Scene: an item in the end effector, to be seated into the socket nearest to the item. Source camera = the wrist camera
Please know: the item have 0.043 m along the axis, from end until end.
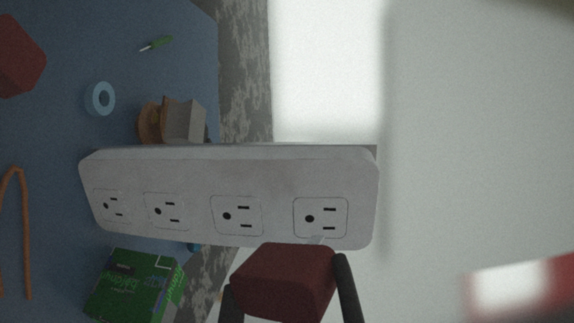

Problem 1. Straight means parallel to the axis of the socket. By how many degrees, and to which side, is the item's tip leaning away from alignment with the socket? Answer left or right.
17.7 degrees, right
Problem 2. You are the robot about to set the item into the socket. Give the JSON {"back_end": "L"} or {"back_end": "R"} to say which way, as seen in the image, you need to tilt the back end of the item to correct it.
{"back_end": "R"}
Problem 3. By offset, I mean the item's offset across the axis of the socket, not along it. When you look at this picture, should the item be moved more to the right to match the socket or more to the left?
right
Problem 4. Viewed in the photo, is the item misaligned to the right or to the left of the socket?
Left
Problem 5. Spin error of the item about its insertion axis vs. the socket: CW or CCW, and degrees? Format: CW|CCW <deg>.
CCW 10.5
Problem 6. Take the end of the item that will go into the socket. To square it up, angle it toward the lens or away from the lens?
Toward the lens
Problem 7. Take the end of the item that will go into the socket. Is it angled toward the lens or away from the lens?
Away from the lens
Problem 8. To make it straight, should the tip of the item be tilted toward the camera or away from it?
The tip should be tilted 6.3° toward the camera.
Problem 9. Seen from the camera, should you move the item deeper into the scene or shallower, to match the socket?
Shallower
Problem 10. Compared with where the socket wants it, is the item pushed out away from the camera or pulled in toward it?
Pushed out
